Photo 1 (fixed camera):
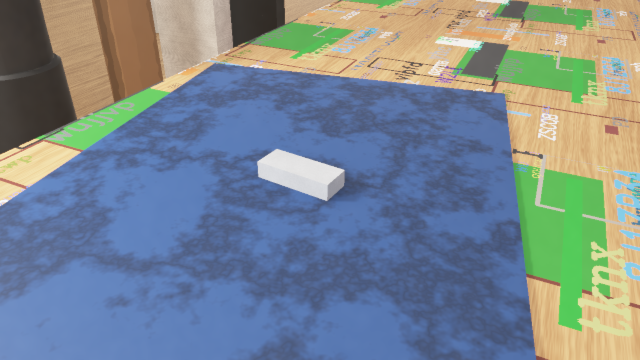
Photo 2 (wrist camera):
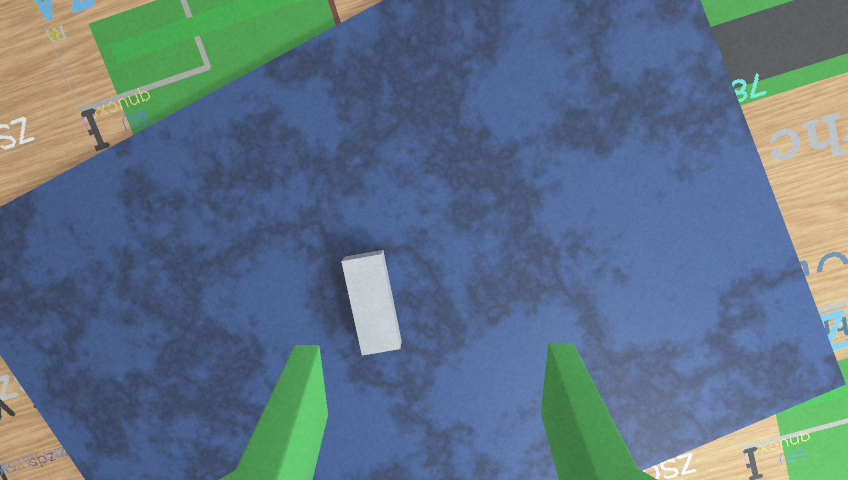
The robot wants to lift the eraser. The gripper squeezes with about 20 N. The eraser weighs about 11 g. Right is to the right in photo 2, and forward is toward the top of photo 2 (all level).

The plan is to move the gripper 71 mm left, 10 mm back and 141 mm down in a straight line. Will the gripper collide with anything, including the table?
No.
